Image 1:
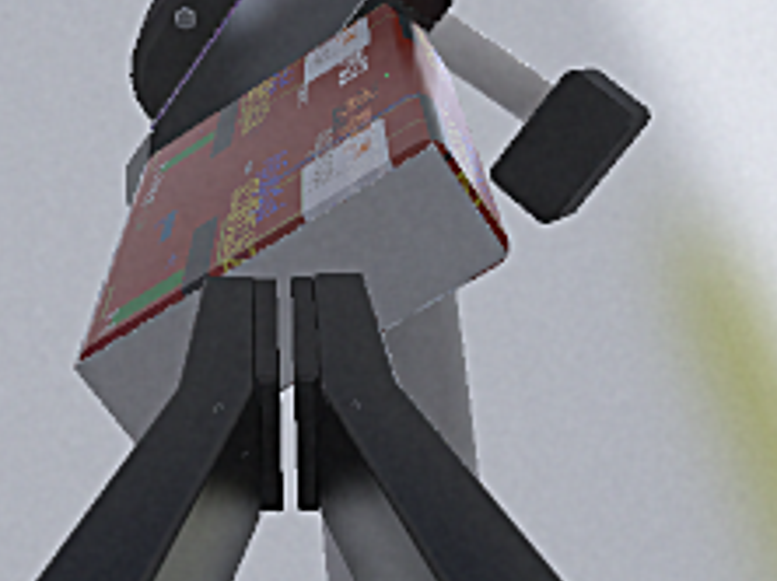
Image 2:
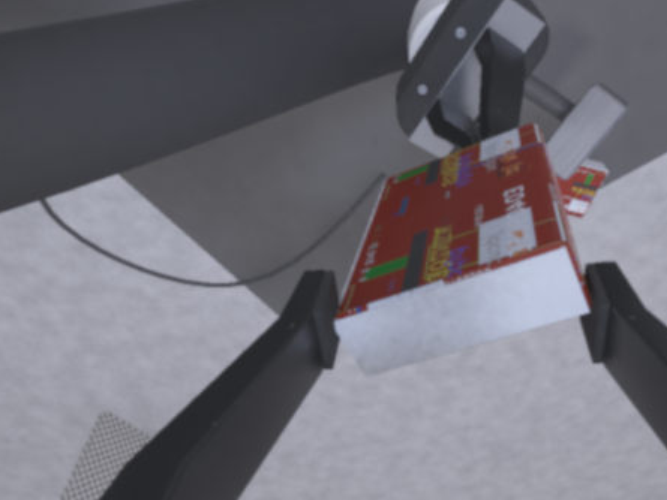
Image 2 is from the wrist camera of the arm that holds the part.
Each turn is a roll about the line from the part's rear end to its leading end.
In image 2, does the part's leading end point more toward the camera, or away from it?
away

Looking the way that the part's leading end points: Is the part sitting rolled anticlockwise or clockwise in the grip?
anticlockwise
